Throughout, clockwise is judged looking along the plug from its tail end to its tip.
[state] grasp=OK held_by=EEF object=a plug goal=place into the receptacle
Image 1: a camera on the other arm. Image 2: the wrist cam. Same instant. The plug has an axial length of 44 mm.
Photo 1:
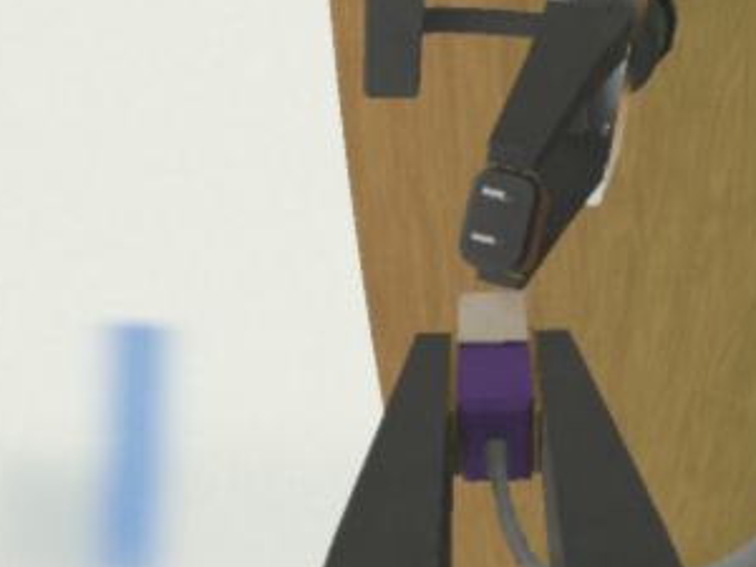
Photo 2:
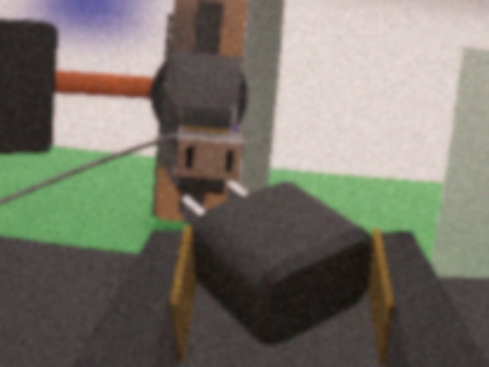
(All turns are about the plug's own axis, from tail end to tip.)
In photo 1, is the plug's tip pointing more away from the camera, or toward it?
Toward
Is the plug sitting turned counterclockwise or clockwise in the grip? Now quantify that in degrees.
0 degrees
